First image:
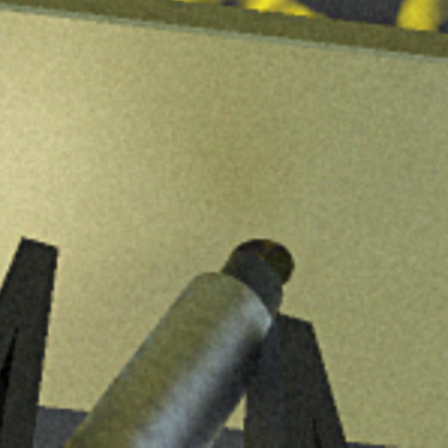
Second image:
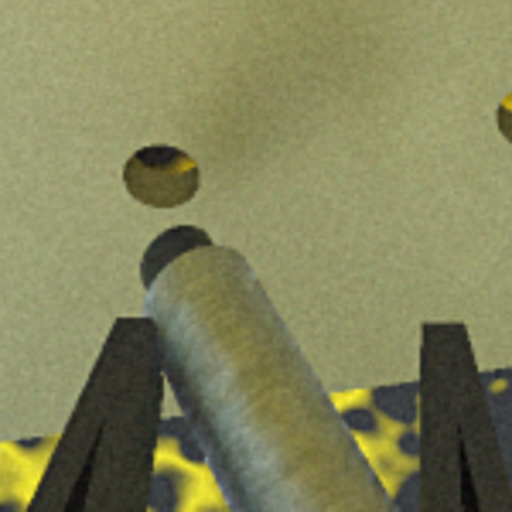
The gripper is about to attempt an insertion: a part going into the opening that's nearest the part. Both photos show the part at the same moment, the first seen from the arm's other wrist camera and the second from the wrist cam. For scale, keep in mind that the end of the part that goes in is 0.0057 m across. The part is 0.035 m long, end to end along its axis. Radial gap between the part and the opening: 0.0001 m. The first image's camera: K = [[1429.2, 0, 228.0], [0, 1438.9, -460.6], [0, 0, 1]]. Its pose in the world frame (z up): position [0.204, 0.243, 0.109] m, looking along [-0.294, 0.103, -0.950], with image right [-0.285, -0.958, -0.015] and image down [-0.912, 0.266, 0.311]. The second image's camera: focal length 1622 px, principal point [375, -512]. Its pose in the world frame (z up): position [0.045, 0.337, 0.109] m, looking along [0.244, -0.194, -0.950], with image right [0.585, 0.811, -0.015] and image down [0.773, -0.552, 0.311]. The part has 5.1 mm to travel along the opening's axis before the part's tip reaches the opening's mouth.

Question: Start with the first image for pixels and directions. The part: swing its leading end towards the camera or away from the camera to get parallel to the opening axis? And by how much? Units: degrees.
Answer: Towards, 5.5°

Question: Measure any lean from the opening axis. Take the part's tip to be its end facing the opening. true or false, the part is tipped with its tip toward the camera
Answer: false

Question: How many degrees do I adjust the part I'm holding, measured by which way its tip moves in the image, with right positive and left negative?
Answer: -27.2°

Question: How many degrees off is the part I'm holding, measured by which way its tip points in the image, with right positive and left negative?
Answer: 27.2°

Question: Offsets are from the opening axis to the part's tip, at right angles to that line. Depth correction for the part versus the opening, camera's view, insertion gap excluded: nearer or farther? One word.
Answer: farther

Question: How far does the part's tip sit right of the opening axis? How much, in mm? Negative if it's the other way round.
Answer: -1
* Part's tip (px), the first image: [254, 282]
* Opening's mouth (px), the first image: [260, 265]
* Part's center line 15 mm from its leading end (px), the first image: [165, 409]
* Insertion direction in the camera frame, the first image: [0.02, -0.31, 0.95]
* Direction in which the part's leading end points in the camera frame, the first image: [0.47, -0.20, 0.86]
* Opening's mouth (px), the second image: [161, 176]
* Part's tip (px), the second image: [175, 258]
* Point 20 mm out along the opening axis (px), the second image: [118, 397]
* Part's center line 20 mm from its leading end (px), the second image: [282, 454]
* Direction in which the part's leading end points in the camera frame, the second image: [-0.45, -0.21, 0.87]
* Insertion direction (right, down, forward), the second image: [0.02, -0.31, 0.95]
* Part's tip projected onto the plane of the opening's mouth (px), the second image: [184, 207]
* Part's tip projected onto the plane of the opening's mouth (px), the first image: [254, 235]

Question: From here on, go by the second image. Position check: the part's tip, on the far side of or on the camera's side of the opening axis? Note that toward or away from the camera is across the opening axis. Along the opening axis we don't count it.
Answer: Far side

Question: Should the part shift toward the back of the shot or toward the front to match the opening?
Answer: Toward the front

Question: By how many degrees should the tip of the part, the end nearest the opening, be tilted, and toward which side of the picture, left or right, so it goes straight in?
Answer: 25.9° to the right

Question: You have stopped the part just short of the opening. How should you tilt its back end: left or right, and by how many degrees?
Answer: Left, 25.9°
